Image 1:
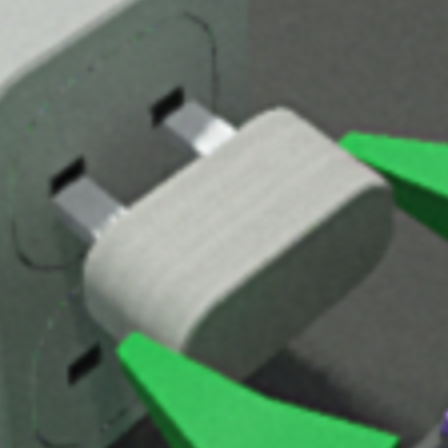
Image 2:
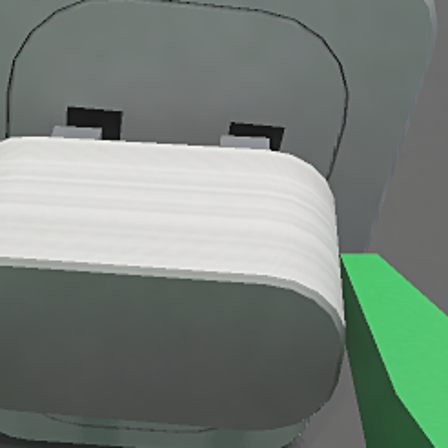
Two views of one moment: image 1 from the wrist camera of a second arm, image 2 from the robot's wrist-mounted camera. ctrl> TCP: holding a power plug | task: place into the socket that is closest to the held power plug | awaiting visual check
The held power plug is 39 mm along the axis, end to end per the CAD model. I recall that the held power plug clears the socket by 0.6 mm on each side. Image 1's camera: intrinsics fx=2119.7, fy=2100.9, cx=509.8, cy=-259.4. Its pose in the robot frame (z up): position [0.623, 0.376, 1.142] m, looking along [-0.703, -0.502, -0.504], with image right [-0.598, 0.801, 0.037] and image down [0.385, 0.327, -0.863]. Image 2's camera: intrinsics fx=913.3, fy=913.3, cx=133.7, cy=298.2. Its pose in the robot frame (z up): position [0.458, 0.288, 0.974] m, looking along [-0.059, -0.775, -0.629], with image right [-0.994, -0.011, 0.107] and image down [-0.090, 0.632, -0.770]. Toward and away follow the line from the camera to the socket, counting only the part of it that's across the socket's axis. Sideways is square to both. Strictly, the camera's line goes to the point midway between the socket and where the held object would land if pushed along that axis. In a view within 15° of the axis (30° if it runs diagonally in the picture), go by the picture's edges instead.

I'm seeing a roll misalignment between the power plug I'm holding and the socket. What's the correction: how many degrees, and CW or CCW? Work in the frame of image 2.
6° CW

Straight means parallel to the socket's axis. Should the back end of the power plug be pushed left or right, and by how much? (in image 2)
Right, 7°

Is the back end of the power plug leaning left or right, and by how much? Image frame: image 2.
Left, 7°

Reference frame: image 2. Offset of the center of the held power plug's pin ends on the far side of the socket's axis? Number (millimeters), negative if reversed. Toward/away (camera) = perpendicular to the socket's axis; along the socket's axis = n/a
0

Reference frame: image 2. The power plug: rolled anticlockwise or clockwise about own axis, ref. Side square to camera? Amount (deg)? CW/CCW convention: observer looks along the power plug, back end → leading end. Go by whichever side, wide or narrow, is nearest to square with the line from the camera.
Anticlockwise, 7 deg

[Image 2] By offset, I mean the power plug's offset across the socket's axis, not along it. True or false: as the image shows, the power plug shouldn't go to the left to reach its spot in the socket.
True

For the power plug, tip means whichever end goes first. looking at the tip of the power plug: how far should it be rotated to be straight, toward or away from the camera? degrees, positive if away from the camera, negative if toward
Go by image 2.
+2°
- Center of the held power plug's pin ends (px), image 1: (123, 155)
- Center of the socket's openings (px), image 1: (118, 141)
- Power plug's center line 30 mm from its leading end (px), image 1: (250, 257)
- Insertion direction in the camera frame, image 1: [-0.81, -0.32, 0.49]
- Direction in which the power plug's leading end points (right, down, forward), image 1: [-0.74, -0.41, 0.54]
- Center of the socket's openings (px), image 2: (174, 133)
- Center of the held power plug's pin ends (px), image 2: (161, 142)
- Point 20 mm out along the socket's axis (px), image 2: (180, 216)
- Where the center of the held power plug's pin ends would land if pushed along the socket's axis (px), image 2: (160, 131)
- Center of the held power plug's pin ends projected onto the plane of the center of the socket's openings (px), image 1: (110, 147)

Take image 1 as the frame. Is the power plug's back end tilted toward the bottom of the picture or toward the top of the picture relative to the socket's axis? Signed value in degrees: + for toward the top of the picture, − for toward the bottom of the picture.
-7
